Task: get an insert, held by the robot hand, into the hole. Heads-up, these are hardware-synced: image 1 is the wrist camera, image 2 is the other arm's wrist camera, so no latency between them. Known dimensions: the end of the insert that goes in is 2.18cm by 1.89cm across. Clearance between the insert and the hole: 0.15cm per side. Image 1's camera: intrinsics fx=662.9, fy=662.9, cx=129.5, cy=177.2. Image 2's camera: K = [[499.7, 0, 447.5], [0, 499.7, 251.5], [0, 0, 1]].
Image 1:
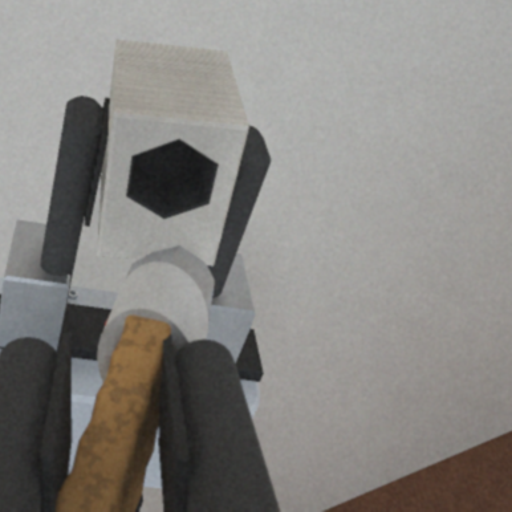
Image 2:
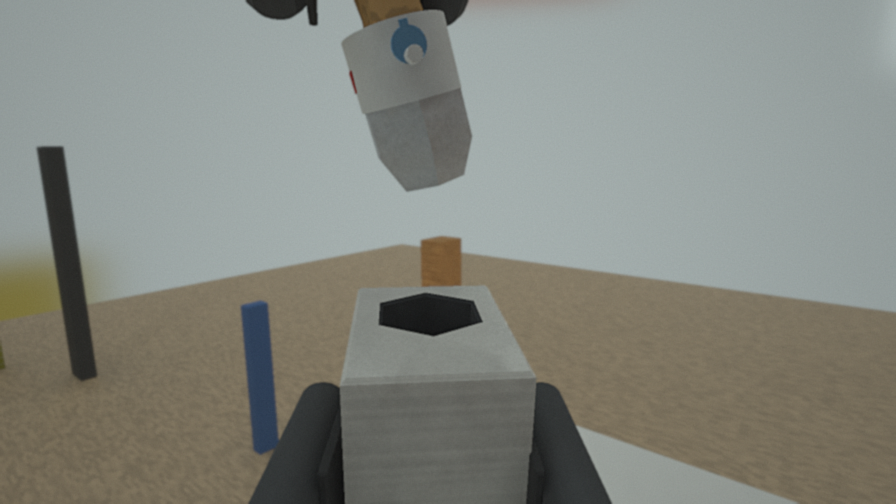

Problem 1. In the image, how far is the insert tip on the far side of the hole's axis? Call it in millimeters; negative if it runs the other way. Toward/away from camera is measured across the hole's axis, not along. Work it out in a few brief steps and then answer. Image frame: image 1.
Image 1: tip at (178, 268), hole at (171, 180)
Image 2: tip at (432, 181), hole at (429, 312)
Let g be the gap along the axis, d the offset away from image 1's camera, and s the offset to the right in image 1
s ≈ -0.5 mm
In image 1 it looks 20.9 mm out along the axis: 0.58 g + 0.81 d = 20.9
In image 2 it looks 27.8 mm out along the axis: 0.92 g - 0.36 d + 0.11 s = 27.8
Solving: g = 31.5 mm, d = 3.2 mm
Final answer: 3.2

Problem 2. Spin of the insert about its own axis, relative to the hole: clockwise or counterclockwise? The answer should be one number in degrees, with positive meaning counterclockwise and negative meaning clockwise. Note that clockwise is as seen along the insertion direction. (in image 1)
5

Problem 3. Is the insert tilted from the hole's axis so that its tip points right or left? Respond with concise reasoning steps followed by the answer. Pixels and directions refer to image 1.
Tip at (178, 268)
50 mm back along its center line: (118, 453)
If it were straight, that would be at (196, 464)
The difference has a component of 76.7 px left
At about 5.67 px/mm, that's 76.7 / 5.67 = 13.5 mm
Its rear end leans asin(13.5 / 50) = 16° that way, so its tip points right
Final answer: right

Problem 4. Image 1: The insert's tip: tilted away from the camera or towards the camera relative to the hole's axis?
away
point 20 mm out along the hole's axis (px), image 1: (176, 227)
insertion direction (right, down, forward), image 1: [0.00, -0.57, 0.82]
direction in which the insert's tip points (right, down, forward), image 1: [0.27, -0.55, 0.79]
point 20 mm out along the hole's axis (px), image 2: (429, 229)
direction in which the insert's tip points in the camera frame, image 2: [0.25, 0.92, 0.31]
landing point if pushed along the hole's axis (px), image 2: (431, 317)
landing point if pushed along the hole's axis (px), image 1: (170, 190)
